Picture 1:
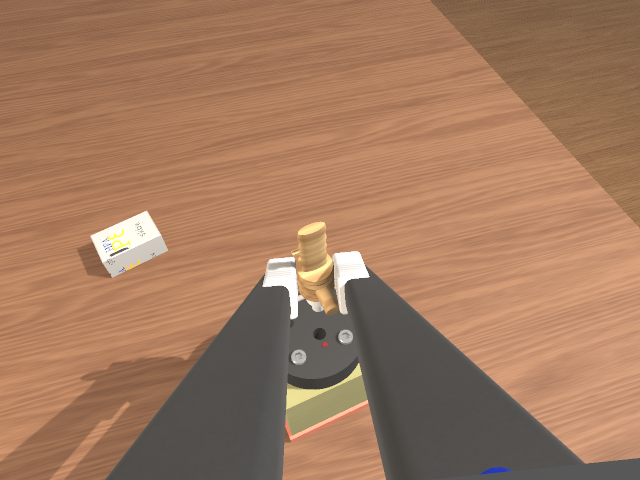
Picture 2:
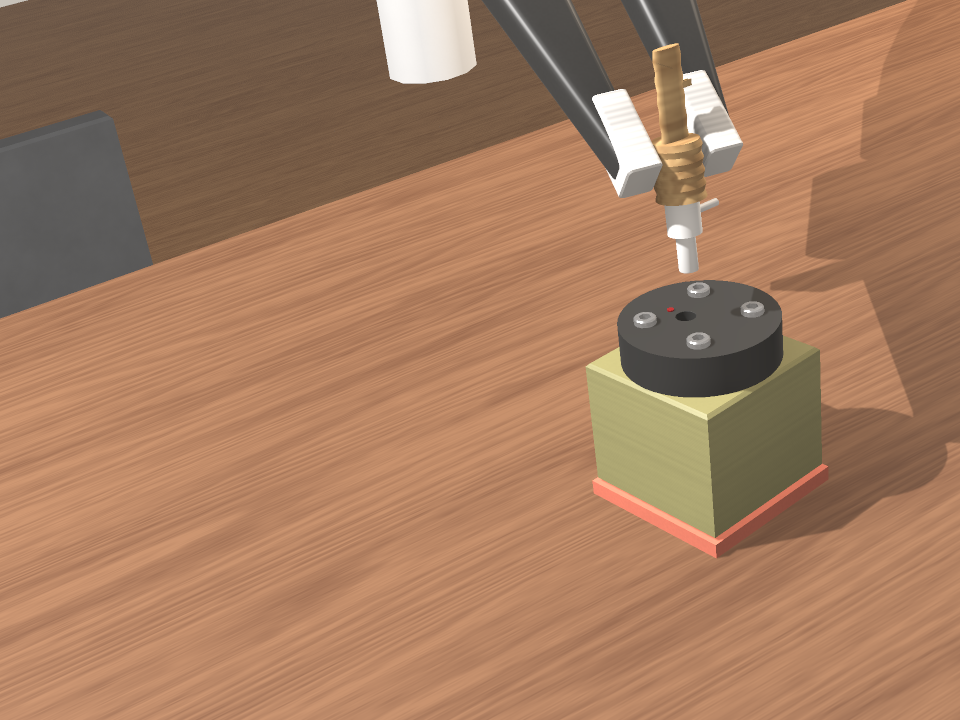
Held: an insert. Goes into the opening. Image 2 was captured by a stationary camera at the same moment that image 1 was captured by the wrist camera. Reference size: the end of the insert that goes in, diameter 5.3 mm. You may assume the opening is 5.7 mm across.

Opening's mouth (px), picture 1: [319, 333]
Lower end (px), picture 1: [318, 306]
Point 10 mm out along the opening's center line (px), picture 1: [319, 322]
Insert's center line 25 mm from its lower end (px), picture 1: [315, 279]
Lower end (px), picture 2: [688, 270]
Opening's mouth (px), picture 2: [685, 316]
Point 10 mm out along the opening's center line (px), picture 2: [683, 283]
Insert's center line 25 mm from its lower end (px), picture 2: [679, 180]
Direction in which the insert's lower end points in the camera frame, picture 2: [0.15, 0.91, 0.38]
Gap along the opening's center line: 16.0 mm
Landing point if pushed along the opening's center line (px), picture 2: [692, 322]
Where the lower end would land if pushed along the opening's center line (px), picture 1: [319, 324]

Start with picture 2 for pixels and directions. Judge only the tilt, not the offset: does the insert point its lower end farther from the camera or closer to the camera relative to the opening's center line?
Closer

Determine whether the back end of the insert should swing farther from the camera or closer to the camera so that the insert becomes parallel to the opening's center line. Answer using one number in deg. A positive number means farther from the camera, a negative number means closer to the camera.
-6.5

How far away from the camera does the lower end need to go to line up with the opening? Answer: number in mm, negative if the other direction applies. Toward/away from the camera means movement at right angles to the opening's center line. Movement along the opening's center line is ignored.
4.0

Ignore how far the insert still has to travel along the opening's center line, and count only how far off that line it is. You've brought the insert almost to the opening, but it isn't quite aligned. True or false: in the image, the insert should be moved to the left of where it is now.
True

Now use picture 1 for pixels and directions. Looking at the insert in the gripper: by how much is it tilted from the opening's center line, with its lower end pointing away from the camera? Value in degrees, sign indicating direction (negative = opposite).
6.8

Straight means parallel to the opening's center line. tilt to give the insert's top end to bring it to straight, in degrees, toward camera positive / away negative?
-6.8°
